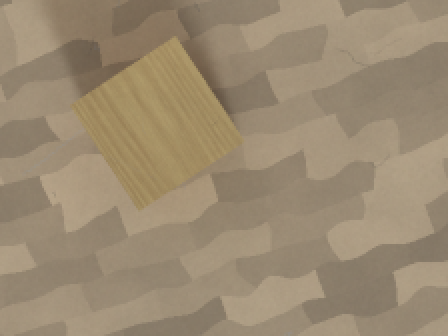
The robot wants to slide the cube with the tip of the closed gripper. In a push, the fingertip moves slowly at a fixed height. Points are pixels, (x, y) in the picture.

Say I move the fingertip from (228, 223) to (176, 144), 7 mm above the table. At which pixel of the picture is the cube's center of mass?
(160, 122)

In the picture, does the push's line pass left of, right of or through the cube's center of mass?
Through it

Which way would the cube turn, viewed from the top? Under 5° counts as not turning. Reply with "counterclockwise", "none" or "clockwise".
none
